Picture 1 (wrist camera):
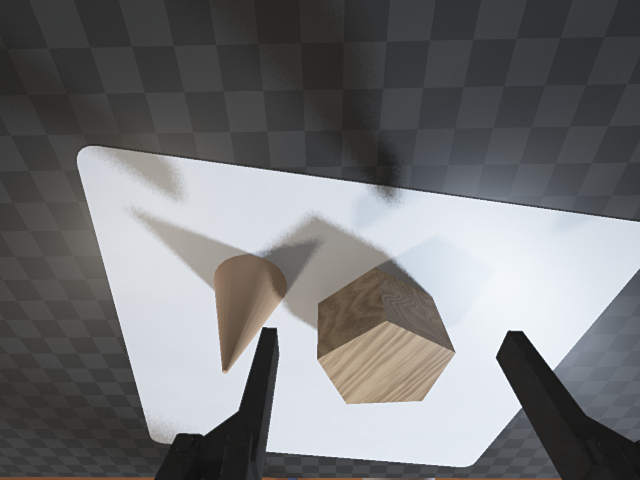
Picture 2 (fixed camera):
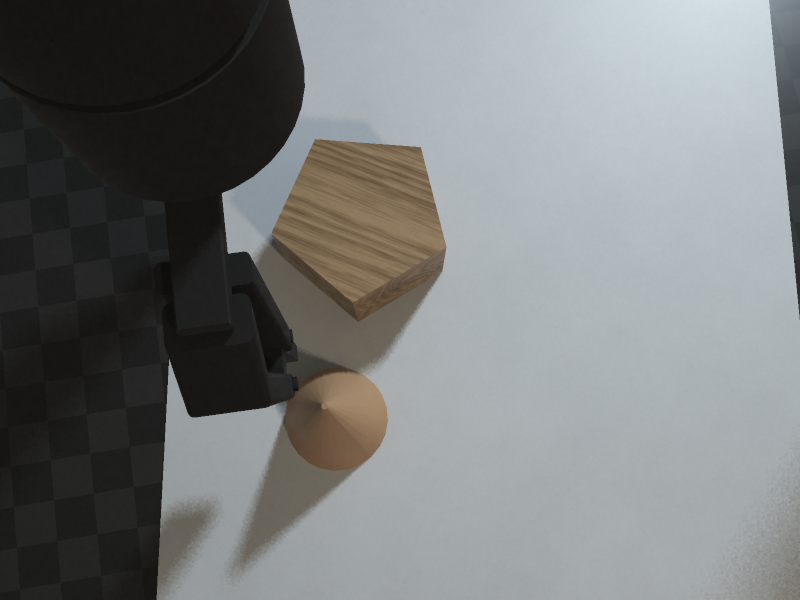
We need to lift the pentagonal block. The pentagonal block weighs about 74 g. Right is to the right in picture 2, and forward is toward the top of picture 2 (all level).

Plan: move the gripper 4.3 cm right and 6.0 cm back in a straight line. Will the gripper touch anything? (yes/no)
yes
